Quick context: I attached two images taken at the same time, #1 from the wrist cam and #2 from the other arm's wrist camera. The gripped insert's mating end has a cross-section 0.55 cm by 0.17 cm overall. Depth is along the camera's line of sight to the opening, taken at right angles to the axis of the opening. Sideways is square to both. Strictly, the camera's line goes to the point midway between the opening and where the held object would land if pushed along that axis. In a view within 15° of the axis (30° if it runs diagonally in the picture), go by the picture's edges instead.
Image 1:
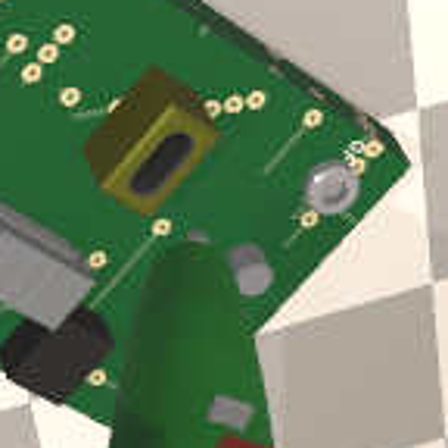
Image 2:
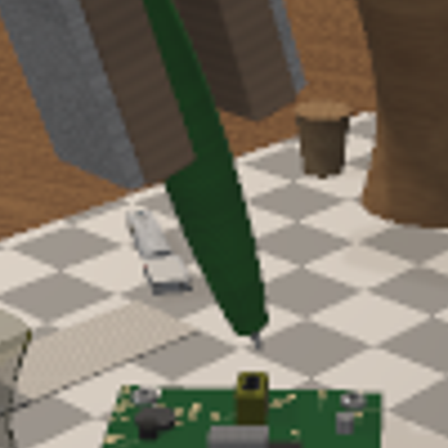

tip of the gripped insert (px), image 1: (190, 243)
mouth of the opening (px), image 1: (161, 164)
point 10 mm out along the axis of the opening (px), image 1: (195, 234)
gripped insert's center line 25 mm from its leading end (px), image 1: (190, 430)
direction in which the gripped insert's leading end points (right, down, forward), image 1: [0.00, -0.65, 0.76]
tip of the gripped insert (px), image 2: (258, 347)
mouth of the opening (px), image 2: (251, 383)
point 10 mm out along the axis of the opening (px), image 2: (250, 335)
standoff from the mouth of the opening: 0.008 m
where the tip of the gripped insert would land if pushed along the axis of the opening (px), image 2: (259, 387)
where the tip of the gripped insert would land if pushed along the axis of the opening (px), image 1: (163, 186)
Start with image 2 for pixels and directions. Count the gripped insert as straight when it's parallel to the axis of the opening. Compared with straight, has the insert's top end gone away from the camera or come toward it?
Toward
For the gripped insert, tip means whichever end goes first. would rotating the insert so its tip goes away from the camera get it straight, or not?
no
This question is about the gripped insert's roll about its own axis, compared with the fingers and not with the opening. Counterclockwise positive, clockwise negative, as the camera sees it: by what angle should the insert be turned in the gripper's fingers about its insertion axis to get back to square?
21.5°
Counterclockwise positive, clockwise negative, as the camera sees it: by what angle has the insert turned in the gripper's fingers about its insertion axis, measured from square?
-21.5°
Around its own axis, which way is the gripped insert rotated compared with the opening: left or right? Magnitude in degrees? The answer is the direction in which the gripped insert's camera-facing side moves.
right, 20.1 degrees
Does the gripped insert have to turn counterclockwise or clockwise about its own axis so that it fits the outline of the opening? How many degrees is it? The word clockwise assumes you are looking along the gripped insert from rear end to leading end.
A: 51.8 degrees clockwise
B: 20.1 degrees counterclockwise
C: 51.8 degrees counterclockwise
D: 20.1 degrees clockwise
D
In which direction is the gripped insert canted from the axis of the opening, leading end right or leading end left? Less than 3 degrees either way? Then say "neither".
right
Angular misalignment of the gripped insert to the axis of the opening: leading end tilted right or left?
right
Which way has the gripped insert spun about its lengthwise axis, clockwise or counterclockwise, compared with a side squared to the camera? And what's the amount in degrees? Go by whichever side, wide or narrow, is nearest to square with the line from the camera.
Unclear from this view: somewhere between 6.0 degrees clockwise and 63.0 degrees counterclockwise. A closer look or another angle would help.
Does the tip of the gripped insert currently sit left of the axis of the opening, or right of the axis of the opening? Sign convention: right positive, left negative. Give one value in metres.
0.001
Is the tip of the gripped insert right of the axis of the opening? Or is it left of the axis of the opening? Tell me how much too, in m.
right, 0.001 m
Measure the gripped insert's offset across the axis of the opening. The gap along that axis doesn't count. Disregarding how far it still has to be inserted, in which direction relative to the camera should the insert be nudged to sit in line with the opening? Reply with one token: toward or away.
away
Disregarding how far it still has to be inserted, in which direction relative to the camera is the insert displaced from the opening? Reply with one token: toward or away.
toward
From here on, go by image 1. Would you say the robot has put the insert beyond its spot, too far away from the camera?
Yes
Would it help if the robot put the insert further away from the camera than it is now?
No
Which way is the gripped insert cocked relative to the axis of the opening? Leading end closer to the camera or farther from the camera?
farther
